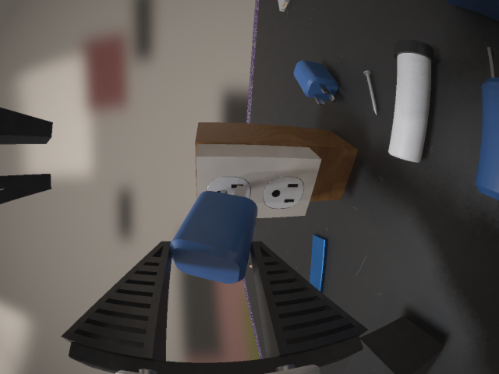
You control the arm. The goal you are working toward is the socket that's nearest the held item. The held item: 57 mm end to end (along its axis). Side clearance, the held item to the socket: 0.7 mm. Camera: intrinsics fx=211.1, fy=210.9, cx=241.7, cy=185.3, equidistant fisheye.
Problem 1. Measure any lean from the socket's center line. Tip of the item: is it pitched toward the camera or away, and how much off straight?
Away, 4°
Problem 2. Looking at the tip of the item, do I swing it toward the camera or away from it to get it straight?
Toward
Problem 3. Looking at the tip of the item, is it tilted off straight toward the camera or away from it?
Away
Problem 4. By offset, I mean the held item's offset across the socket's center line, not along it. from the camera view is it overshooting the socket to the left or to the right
to the right
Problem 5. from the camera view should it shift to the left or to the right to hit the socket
to the left
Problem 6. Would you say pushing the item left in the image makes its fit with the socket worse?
No
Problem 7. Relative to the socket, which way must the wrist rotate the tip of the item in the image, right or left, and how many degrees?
Left, 18 degrees
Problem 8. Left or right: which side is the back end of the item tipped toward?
Left
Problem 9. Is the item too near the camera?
Yes
